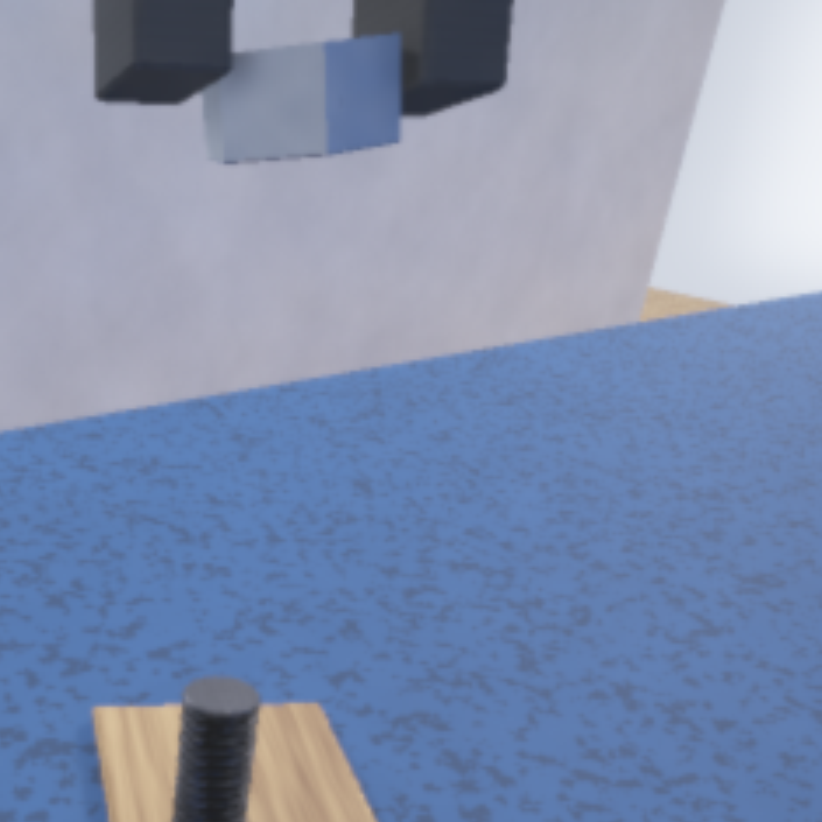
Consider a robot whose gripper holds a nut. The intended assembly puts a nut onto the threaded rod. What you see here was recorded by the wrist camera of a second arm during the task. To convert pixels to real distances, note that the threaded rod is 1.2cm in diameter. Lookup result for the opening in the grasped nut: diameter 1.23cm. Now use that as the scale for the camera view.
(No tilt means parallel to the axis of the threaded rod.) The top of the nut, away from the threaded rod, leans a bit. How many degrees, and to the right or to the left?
9° to the left
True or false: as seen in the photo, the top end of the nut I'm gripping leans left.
True
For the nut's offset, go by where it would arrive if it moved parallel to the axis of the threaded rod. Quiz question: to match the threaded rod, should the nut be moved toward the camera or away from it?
Away from it
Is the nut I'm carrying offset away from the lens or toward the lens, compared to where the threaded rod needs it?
It's offset toward the lens.
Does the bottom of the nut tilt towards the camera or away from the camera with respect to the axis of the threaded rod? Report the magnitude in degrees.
1° towards
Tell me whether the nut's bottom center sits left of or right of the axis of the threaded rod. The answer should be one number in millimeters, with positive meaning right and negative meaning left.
+2
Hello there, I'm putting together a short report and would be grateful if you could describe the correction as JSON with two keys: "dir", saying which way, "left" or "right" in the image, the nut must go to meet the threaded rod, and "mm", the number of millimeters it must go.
{"dir": "left", "mm": 2}
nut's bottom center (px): (300, 151)
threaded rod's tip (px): (222, 693)
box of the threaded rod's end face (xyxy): [183, 675, 260, 713]
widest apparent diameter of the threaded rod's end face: 77 px
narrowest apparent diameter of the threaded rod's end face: 38 px
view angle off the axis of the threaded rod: 60°
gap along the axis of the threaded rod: 74 mm
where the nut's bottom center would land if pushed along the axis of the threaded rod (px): (236, 720)
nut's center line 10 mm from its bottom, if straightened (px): (312, 47)
